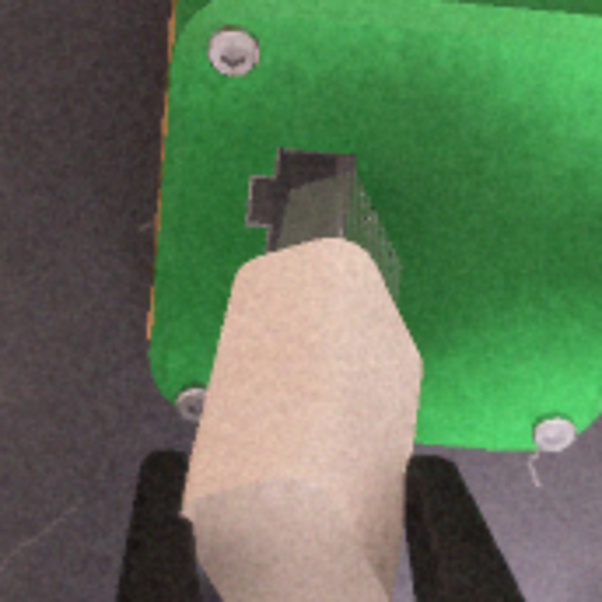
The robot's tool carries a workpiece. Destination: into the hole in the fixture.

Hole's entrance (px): (309, 205)
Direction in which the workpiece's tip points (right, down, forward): [0.13, -0.69, 0.72]
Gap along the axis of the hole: 0.4 cm
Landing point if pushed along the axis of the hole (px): (346, 202)
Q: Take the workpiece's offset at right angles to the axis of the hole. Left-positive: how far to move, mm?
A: 4 mm
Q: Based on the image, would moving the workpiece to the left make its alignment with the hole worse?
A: No
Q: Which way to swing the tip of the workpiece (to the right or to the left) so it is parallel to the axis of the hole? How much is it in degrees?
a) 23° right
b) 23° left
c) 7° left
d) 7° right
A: c
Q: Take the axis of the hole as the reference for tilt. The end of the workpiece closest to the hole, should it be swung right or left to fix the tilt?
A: It should be swung left.
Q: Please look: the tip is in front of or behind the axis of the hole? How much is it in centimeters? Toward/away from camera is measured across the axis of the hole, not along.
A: 0.0 cm
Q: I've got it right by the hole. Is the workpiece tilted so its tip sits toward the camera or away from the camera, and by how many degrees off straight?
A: Tip away from the camera, 2°
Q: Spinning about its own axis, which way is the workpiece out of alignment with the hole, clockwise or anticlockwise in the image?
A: It's out anticlockwise.
